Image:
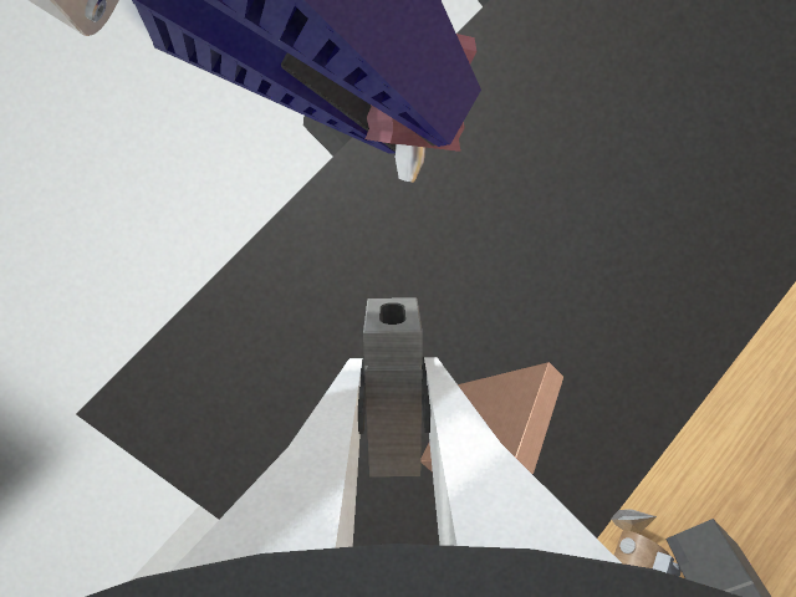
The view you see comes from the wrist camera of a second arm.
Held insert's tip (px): (406, 180)
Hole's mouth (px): (392, 312)
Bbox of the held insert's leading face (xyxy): [398, 178, 414, 182]
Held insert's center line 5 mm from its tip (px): (409, 157)
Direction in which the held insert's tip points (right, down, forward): [-0.11, 0.93, 0.36]
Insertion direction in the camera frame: [0.01, 0.92, 0.38]
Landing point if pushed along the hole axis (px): (406, 301)
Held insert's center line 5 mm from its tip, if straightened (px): (406, 157)
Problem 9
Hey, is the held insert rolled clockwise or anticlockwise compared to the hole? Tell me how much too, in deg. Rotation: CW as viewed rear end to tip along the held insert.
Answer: Anticlockwise, 20 degrees
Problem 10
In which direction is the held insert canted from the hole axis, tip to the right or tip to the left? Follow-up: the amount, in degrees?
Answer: Left, 7 degrees
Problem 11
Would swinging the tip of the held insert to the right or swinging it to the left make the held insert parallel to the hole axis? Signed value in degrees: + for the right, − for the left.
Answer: 7
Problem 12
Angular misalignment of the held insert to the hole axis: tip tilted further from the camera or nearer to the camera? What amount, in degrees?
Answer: Nearer, 1 degree
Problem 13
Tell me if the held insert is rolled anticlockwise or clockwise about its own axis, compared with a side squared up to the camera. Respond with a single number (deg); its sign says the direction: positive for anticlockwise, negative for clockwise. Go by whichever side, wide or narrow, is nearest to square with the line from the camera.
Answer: 23
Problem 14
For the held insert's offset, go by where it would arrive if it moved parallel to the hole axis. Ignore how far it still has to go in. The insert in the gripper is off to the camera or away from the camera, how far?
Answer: Away from the camera, 7.3 mm.
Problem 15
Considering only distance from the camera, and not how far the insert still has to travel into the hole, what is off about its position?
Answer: It is too far from the camera
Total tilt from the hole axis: 7 degrees
